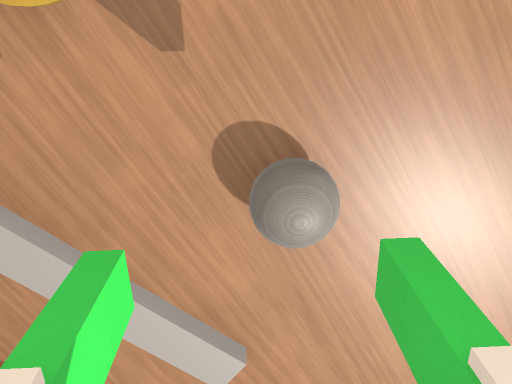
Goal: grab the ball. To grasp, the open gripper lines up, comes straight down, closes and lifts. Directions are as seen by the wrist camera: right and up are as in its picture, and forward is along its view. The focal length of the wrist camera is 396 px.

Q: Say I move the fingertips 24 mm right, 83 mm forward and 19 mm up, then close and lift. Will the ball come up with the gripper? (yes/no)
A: yes

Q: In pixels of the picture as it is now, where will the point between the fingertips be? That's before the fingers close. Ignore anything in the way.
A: (304, 199)

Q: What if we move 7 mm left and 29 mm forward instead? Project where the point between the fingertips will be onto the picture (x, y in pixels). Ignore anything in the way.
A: (235, 256)
